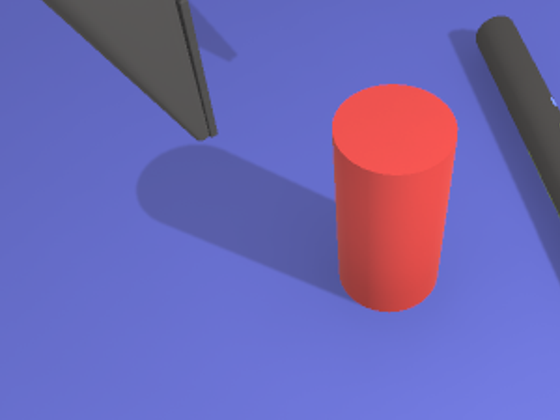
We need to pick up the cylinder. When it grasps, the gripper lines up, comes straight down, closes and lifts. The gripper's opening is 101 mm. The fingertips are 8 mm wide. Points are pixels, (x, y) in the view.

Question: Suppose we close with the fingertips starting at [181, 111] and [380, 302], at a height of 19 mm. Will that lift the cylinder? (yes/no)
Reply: no
